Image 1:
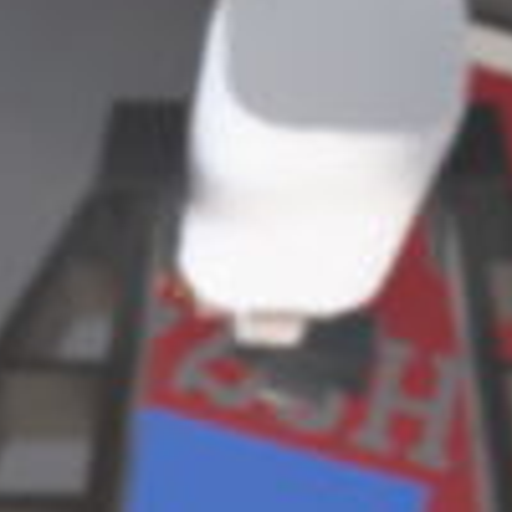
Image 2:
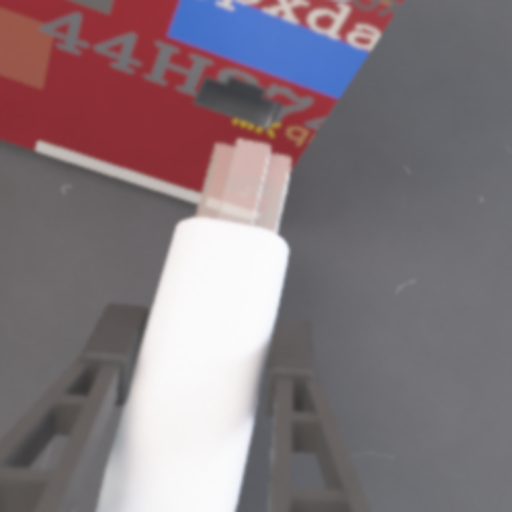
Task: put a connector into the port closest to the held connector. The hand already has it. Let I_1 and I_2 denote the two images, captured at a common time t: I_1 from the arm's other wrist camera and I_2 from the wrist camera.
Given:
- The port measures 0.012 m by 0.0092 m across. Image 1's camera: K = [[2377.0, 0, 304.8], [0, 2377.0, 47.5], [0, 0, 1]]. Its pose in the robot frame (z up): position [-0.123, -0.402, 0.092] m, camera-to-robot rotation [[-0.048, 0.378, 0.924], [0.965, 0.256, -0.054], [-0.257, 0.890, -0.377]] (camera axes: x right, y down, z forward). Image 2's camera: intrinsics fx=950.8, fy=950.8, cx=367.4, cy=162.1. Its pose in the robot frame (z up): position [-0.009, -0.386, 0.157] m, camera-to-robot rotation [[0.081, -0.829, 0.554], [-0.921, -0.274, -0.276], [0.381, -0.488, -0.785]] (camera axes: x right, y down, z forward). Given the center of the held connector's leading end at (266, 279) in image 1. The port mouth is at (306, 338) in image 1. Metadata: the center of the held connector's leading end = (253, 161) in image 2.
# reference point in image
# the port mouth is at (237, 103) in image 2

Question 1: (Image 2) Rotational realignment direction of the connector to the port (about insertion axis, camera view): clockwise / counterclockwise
clockwise
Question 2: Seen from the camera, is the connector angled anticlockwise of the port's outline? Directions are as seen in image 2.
Yes
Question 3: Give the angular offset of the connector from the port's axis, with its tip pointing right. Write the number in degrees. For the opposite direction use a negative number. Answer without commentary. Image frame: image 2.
-0.1
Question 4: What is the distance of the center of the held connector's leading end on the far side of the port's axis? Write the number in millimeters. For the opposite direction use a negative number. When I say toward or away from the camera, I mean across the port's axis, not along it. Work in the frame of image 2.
2
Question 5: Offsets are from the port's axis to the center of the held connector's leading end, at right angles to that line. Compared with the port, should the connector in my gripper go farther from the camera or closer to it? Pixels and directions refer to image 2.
It should go closer to the camera.
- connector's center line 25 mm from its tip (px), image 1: (295, 190)
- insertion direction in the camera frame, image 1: [-0.10, 0.36, 0.93]
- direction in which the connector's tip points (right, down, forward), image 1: [-0.10, 0.36, 0.93]
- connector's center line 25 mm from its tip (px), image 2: (217, 305)
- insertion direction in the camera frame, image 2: [0.13, -0.81, 0.57]
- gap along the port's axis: 8 mm
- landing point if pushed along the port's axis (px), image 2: (263, 119)
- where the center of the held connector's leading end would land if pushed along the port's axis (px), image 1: (258, 305)
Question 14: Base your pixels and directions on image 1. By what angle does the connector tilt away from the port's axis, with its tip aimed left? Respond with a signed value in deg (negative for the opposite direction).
0.0
